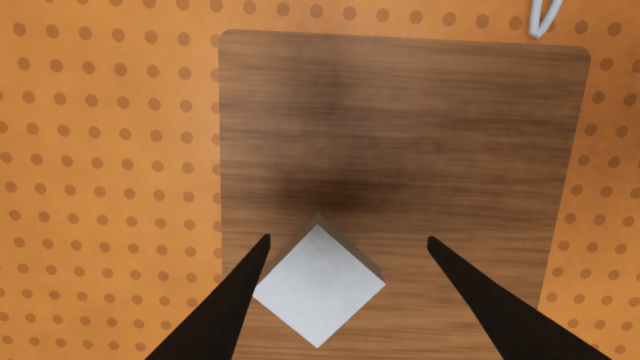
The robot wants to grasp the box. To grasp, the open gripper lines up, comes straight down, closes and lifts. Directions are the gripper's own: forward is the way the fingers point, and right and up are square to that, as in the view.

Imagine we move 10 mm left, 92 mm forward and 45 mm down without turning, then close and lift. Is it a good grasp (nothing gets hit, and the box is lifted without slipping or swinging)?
No.
